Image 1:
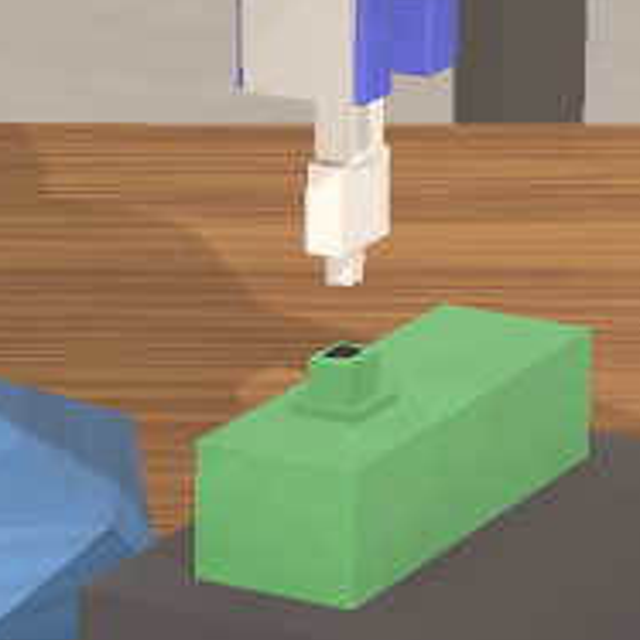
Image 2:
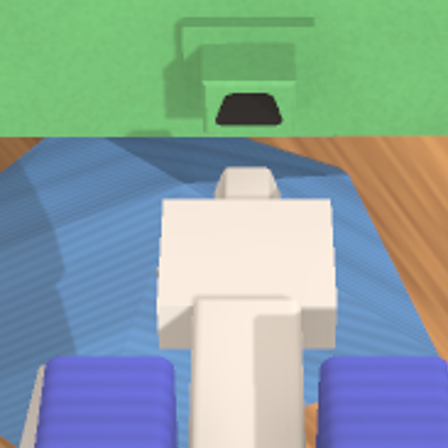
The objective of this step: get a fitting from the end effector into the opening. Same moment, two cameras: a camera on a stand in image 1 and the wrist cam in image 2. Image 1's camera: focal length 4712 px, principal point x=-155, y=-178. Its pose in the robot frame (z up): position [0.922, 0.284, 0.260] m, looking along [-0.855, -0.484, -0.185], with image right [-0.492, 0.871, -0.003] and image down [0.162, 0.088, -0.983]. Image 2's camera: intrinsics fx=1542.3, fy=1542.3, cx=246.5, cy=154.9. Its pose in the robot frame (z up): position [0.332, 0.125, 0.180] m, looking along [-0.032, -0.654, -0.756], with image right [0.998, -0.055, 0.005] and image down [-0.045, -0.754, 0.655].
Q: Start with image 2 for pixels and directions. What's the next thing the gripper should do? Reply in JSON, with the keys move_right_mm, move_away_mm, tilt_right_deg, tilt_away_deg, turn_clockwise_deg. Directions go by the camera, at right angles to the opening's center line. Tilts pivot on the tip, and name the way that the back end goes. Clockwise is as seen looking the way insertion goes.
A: {"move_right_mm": 0.3, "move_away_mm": 0.0, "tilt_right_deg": 0, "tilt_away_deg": 0, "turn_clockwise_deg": 0}
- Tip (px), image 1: x=346, y=280
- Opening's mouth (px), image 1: x=344, y=352
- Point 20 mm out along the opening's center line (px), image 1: x=346, y=216
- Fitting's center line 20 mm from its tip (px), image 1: x=349, y=143
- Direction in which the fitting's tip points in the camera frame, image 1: [0.00, 0.98, 0.18]
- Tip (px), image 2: x=246, y=181
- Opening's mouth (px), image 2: x=249, y=109
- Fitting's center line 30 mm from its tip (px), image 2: x=246, y=436
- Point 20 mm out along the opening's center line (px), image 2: x=250, y=252
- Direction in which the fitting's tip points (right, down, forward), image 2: [0.00, -0.66, 0.76]
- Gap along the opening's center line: 10.5 mm
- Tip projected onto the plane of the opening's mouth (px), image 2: x=246, y=109
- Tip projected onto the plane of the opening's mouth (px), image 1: x=345, y=351
